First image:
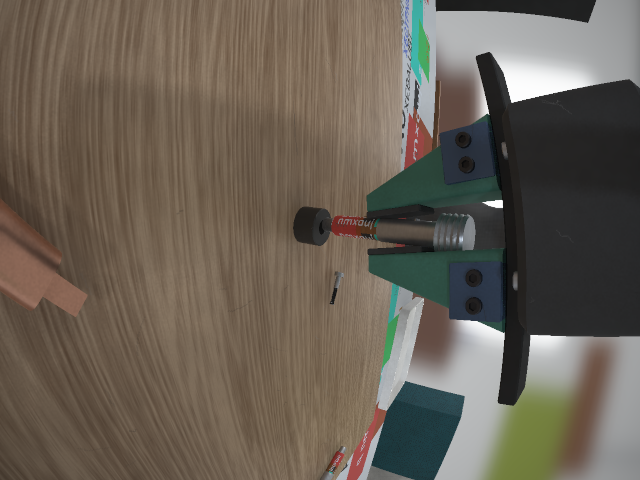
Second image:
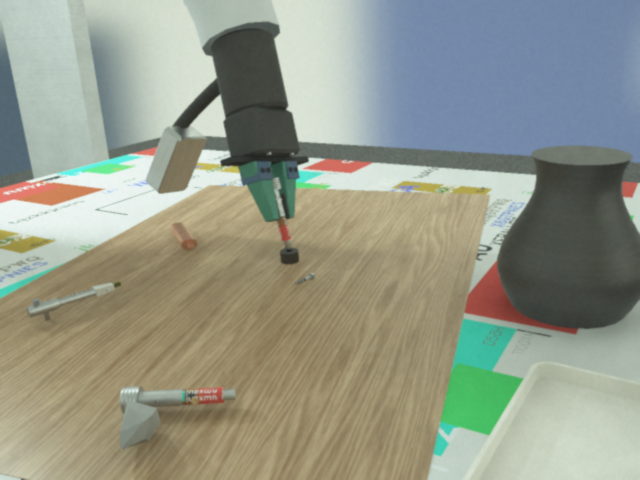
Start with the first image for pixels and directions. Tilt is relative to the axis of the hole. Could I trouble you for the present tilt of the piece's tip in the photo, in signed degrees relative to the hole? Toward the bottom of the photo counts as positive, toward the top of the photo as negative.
+2°
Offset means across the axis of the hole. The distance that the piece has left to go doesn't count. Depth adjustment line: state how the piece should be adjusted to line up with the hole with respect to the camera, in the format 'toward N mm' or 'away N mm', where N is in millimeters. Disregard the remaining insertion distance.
away 1.8 mm
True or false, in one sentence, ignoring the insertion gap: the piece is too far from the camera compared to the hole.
False, it is not too far from the camera.
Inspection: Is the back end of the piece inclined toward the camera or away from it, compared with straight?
The back end is inclined 15° toward the camera.
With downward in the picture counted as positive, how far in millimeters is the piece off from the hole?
-1.6 mm
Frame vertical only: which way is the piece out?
Toward the top
